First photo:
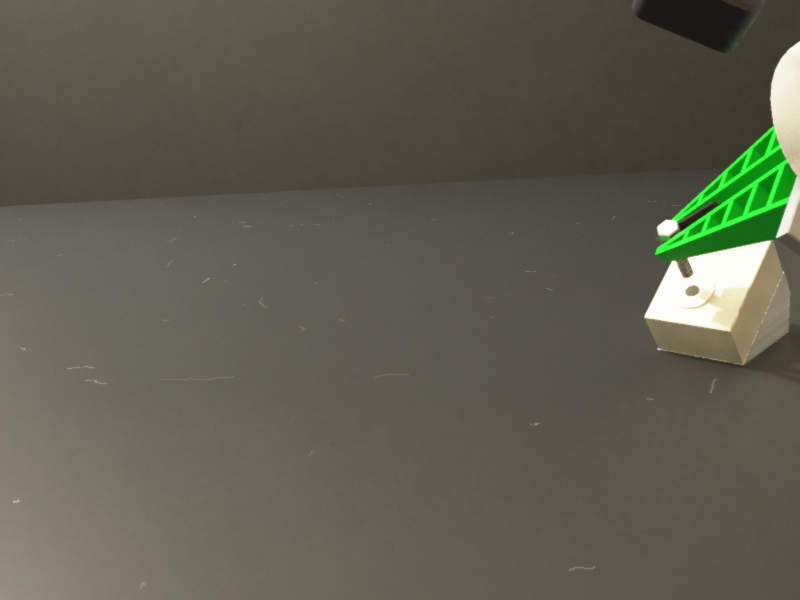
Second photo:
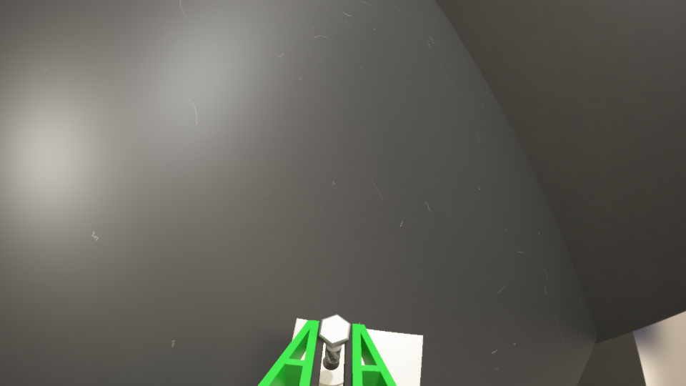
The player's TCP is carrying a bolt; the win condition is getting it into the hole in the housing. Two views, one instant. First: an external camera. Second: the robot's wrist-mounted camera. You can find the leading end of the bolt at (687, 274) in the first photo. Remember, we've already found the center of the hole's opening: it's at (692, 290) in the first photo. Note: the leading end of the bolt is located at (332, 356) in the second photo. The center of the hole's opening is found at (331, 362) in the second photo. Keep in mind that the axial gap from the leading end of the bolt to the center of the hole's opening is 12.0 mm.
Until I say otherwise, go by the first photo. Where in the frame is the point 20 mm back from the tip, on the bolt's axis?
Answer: (675, 246)
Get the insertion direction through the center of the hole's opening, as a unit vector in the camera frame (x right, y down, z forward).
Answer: [0.44, 0.62, 0.65]
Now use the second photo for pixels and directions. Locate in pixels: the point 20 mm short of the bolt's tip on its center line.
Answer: (333, 341)
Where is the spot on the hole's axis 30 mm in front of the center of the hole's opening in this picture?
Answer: (332, 342)
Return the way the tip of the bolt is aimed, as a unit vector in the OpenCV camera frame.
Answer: [-0.04, 0.64, 0.77]
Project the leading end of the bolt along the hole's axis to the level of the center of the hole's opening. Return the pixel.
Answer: (332, 363)
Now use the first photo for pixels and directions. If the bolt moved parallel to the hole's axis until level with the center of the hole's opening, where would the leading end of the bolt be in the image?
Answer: (693, 290)
